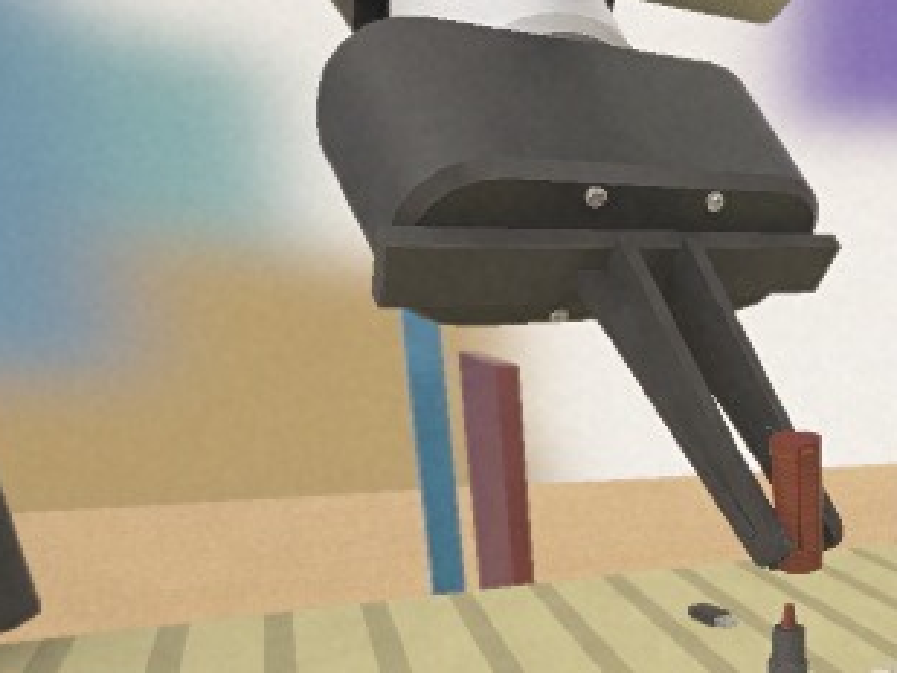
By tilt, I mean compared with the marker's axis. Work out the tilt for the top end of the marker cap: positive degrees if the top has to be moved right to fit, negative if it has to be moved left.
+2°
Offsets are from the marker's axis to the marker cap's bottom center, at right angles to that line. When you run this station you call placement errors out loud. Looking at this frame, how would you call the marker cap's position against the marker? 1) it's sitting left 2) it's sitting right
2
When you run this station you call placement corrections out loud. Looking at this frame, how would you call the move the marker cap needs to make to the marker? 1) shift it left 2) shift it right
1
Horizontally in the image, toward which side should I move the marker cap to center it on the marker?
The left.
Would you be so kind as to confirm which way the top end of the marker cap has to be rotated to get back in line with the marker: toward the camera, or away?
Away
